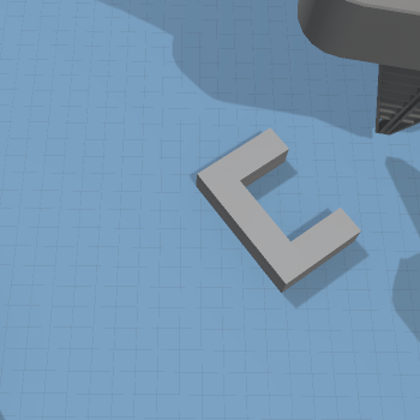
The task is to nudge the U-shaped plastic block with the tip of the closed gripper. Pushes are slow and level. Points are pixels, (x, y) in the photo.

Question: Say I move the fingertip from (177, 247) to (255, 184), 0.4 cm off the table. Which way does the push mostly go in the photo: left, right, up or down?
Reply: right

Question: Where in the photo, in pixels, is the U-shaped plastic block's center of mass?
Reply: (268, 212)

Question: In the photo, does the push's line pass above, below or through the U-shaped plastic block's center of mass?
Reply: Above it

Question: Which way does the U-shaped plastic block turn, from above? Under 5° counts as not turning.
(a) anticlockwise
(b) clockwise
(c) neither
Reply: b
